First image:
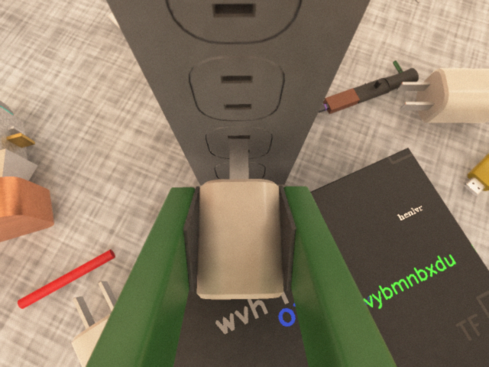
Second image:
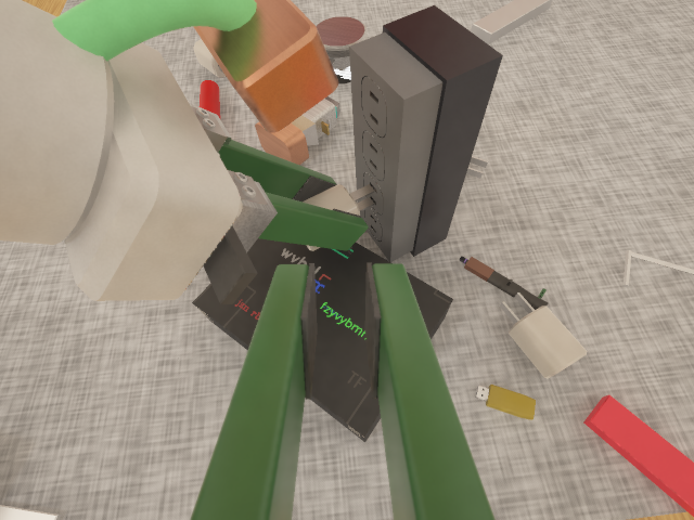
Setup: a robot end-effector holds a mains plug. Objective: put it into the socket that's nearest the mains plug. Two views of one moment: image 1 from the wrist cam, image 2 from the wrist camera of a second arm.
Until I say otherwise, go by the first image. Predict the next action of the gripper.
It's lined up and straight, so push it straight in.
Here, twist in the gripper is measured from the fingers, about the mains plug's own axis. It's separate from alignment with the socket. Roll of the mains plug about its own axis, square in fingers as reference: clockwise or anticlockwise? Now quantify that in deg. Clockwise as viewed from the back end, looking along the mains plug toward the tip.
1° anticlockwise
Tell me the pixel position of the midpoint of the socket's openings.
[239, 144]
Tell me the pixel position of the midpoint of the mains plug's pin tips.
[239, 146]
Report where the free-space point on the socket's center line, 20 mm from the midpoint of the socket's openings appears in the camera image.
[239, 197]
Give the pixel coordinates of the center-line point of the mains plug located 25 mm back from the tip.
[239, 213]
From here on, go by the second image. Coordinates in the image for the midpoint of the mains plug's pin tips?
[372, 194]
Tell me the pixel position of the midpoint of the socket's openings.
[373, 194]
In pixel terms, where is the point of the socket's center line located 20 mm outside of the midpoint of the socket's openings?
[346, 207]
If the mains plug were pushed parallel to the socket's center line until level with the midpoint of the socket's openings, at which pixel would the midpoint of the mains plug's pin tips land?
[373, 194]
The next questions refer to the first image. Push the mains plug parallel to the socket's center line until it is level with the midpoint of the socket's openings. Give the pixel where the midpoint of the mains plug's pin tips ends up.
[239, 144]
